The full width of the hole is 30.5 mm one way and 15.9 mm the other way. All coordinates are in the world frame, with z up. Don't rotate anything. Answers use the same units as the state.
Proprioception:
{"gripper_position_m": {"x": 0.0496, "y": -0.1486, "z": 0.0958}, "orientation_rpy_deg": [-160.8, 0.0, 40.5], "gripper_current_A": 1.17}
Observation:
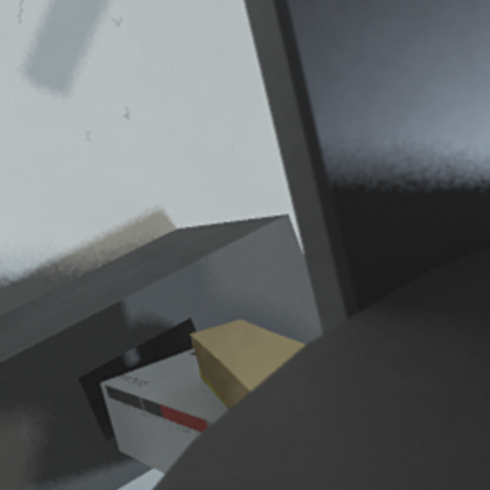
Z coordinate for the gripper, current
0.0958 m
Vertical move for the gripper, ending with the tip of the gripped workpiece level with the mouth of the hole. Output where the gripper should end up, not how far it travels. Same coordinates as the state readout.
{"x": 0.0496, "y": -0.1486, "z": 0.0843}
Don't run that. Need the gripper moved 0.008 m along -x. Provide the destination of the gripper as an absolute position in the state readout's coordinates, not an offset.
{"x": 0.0416, "y": -0.1486, "z": 0.0958}
